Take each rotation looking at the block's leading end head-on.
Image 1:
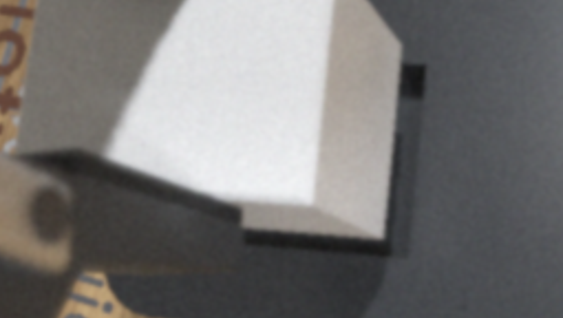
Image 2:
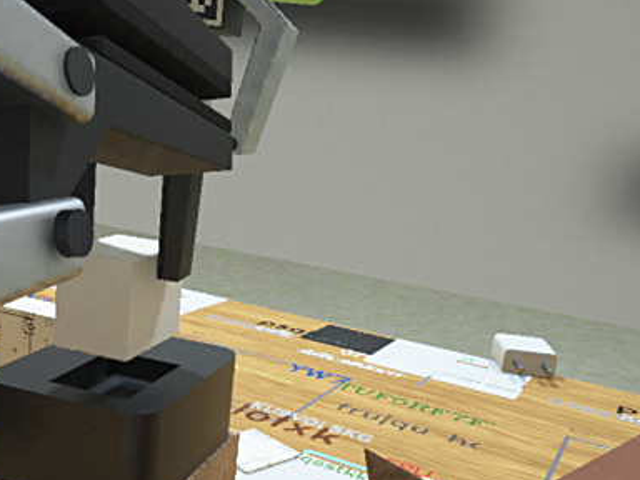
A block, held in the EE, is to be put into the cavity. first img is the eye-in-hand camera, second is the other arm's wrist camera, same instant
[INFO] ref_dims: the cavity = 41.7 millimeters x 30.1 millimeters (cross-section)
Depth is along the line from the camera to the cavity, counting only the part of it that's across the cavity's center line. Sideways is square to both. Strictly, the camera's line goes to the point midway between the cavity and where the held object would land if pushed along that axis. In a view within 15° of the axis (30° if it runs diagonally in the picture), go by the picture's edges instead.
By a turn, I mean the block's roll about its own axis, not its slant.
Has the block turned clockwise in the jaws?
No
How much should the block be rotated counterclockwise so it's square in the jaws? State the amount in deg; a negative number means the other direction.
-7
